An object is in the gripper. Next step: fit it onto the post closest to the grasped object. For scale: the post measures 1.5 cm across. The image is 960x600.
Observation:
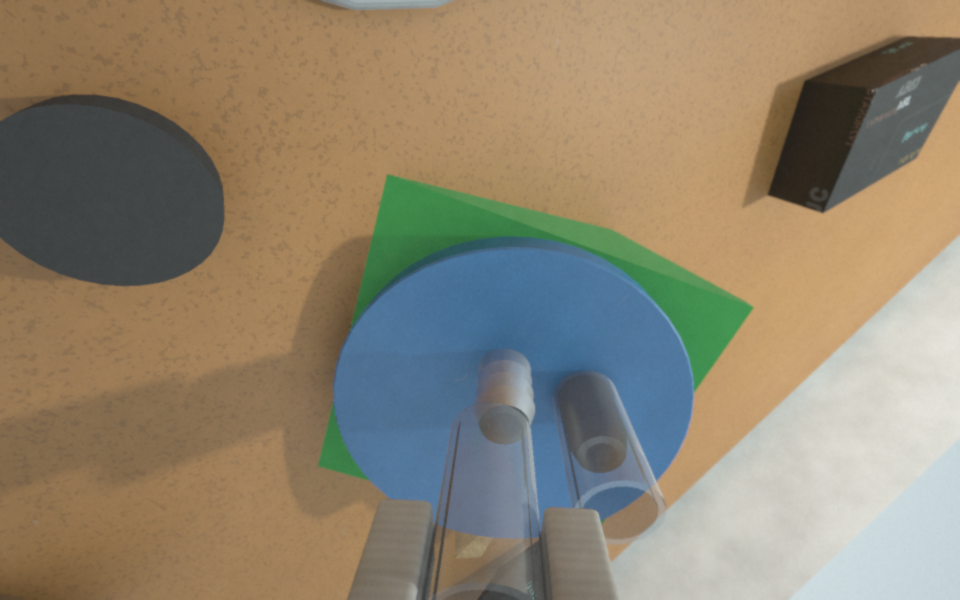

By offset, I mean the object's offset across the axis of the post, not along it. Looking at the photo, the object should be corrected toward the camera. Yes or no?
Yes
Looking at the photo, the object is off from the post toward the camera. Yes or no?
No
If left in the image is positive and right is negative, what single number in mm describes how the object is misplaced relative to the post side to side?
+3.2 mm
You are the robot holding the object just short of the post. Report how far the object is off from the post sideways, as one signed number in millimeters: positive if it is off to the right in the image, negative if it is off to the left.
-3.2 mm
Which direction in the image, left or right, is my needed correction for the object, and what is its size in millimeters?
Right, 3.2 mm
